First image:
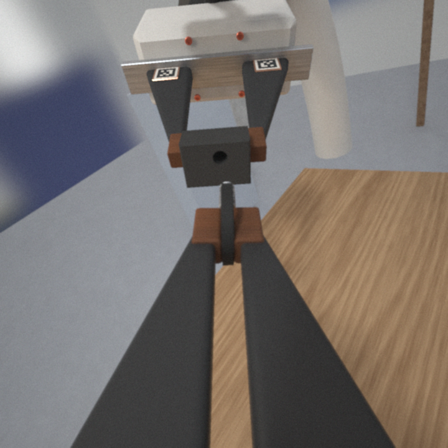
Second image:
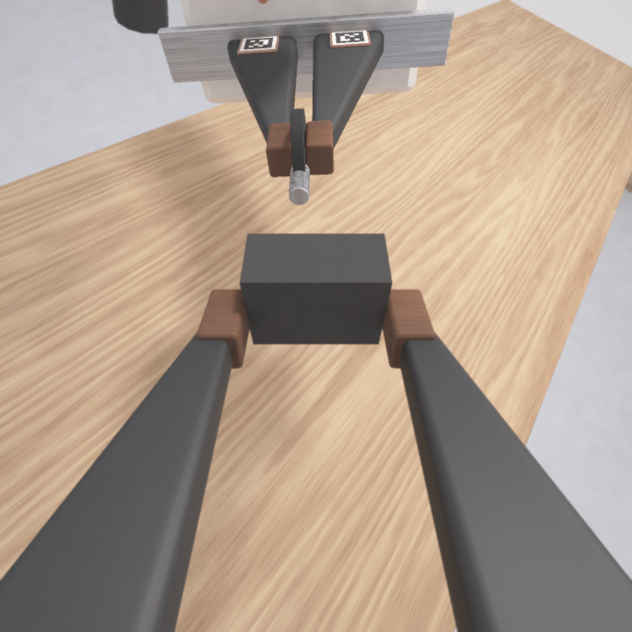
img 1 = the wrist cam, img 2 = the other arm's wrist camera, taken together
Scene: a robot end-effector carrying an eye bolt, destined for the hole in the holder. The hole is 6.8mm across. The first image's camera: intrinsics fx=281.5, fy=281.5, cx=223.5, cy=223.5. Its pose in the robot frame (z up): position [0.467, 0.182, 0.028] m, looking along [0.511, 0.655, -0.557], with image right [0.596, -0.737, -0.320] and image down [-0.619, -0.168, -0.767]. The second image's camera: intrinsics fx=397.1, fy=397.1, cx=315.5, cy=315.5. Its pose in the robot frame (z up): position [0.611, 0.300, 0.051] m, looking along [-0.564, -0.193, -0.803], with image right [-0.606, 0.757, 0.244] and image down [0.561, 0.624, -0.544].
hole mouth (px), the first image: [220, 157]
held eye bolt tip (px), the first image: [227, 187]
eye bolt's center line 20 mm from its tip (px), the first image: [227, 220]
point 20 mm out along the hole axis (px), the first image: [219, 181]
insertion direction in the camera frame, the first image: [0.00, -0.64, 0.77]
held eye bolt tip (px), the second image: [298, 197]
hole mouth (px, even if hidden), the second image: [307, 255]
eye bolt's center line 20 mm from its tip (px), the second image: [300, 158]
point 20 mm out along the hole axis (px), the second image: [308, 204]
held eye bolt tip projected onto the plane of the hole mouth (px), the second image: [296, 257]
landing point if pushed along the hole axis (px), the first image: [226, 158]

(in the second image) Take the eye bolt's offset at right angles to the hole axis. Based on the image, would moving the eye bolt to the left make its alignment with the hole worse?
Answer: Yes

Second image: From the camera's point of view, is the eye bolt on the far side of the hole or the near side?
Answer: The far side
